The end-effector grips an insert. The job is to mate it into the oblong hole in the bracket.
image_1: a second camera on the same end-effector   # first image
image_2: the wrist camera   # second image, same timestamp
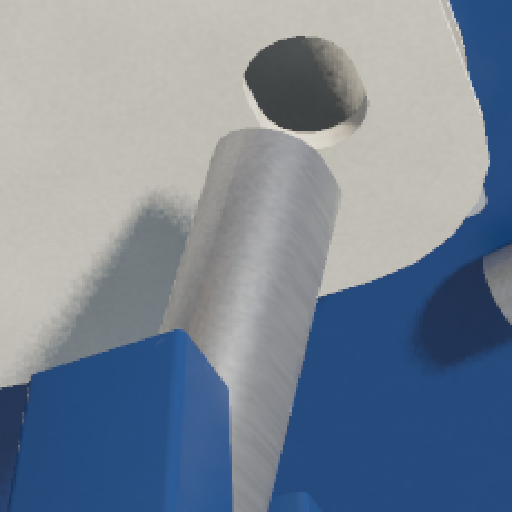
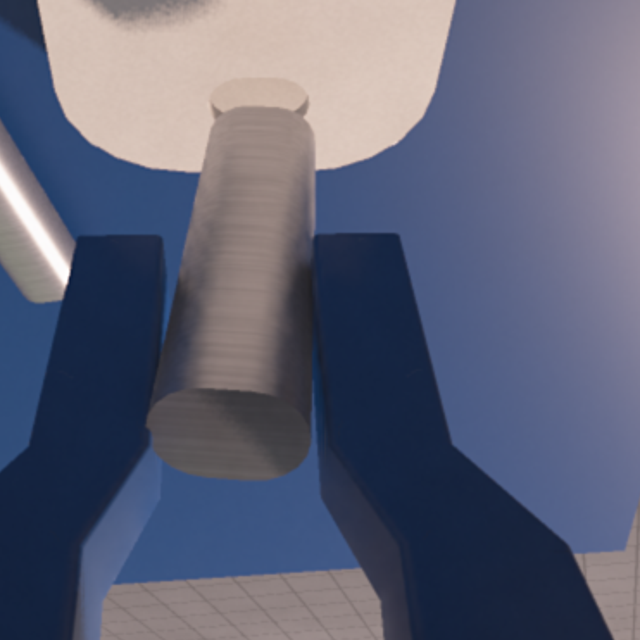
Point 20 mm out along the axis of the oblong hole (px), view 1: (320, 226)

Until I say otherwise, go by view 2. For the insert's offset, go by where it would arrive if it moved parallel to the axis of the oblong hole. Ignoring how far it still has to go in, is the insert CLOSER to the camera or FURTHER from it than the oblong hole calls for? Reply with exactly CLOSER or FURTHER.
CLOSER

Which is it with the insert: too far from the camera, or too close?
Too close to the camera, 4 mm.
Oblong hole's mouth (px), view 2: (258, 104)

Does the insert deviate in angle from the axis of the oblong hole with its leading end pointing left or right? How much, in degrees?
4 deg right
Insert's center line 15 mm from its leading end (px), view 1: (244, 299)

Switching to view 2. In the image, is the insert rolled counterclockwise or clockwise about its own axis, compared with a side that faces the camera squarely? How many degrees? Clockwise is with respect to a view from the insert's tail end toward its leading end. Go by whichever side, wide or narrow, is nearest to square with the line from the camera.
5 deg counterclockwise
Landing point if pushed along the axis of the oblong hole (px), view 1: (272, 106)
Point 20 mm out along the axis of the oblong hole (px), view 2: (261, 205)
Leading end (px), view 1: (278, 175)
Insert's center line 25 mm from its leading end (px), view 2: (250, 242)
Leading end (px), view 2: (261, 141)
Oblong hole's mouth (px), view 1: (306, 95)

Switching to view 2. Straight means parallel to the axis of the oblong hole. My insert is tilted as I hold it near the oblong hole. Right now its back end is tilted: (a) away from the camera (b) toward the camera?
b

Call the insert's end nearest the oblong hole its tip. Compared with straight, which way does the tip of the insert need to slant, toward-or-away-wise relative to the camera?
Toward the camera
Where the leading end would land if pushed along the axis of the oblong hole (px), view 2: (260, 87)
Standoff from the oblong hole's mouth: 11 mm

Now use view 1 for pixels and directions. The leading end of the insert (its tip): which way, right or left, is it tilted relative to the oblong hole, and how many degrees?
Right, 16°

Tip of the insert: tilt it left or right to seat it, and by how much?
Left by 16°

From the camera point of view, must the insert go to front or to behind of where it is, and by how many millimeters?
To front, 1 mm

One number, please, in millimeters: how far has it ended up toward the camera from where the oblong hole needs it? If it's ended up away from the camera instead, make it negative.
-1 mm
